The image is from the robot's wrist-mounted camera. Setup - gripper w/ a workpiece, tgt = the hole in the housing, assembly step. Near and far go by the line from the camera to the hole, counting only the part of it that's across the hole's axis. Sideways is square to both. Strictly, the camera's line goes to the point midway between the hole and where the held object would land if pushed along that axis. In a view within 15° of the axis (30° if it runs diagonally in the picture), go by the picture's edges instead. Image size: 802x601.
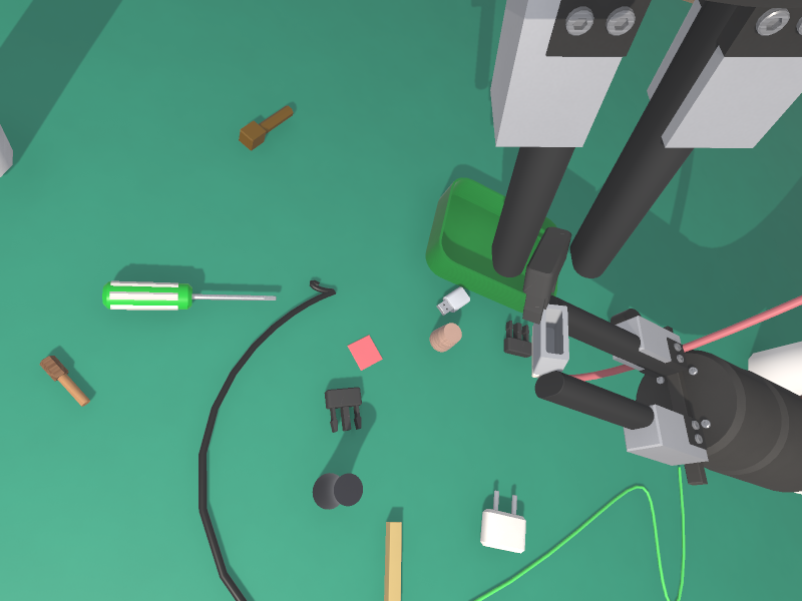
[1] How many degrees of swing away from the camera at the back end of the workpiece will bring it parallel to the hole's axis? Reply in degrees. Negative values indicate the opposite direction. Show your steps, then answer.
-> If it were straight, the workpiece would be seen about 35° from end-on
It's seen about 42° from end-on
Its back end leans 42 - 35 = 7° farther from the camera, so its leading end points closer to the camera
Answer: -7
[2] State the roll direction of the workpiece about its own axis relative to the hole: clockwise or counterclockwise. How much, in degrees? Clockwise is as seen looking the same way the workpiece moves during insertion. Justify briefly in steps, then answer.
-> Across its leading end, its midline runs from [530, 301] to [547, 306]
Matched to the hole, that would run from [530, 303] to [547, 304]
So it's rolled about 19° clockwise
Answer: Clockwise, 19 degrees
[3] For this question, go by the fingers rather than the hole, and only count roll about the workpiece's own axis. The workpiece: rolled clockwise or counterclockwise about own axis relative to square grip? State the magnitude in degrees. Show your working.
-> Across its leading end, its midline runs from [530, 301] to [547, 306]
Square in the fingers, that would run from [530, 304] to [547, 303]
So it's rolled about 28° clockwise
Answer: Clockwise, 28 degrees
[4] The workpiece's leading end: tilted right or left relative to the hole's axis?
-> Right
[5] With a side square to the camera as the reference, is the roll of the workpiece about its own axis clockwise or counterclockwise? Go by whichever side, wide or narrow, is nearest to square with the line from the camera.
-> Clockwise
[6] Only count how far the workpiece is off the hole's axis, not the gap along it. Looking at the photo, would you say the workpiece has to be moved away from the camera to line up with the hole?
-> Yes
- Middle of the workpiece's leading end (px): [539, 303]
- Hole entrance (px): [554, 330]
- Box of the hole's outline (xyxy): [545, 308, 563, 354]
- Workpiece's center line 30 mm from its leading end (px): [548, 256]
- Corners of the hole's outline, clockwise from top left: [545, 308], [562, 309], [563, 354], [546, 352]
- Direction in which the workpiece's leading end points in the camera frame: [0.09, 0.66, 0.74]
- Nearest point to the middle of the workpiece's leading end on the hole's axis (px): [567, 301]
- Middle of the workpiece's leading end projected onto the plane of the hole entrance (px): [528, 332]
